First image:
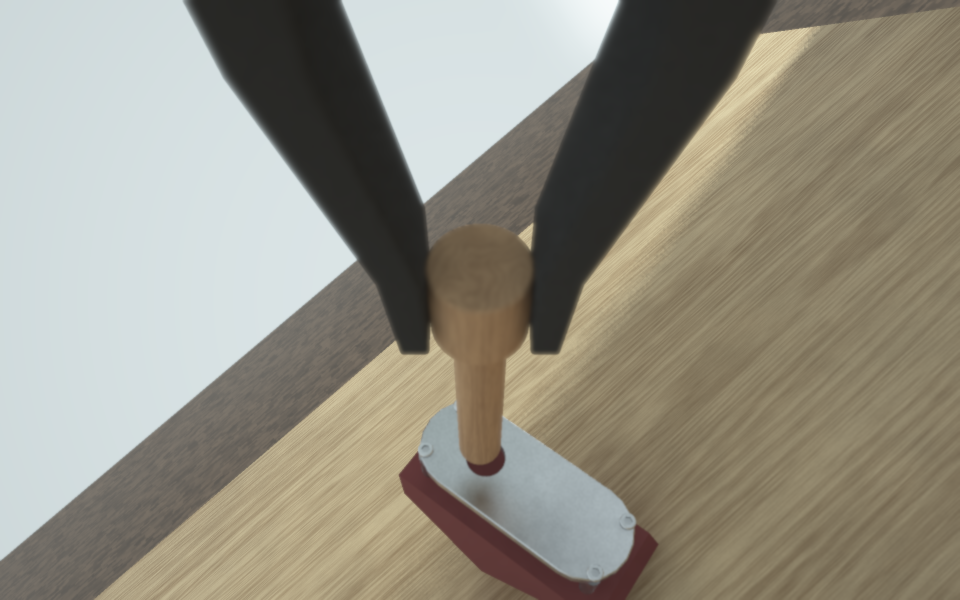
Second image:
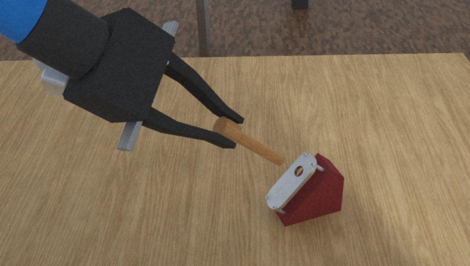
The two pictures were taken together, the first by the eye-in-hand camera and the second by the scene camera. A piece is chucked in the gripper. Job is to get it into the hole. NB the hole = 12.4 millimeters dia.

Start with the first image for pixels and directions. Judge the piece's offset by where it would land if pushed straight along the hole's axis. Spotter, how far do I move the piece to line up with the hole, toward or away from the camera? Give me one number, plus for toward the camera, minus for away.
-5.0 mm

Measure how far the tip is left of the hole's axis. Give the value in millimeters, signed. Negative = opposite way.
1.7

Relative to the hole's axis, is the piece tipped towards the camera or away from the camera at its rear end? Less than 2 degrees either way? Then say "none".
none
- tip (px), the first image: (480,444)
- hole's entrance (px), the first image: (485,457)
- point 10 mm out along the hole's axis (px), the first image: (485,446)
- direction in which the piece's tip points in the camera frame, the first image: [0.00, 0.53, 0.85]
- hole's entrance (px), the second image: (298,171)
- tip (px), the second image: (280,160)
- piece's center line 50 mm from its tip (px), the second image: (247,141)
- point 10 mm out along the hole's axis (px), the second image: (292,167)
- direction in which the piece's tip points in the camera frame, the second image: [0.69, 0.40, 0.60]
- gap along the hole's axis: 25.1 mm
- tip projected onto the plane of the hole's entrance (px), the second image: (295,169)
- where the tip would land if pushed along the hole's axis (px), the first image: (480,472)

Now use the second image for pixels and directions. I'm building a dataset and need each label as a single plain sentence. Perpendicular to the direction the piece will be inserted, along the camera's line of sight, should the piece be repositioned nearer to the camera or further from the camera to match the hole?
It should be repositioned nearer to the camera.

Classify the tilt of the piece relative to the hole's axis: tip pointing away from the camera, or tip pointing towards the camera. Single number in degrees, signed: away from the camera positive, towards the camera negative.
1
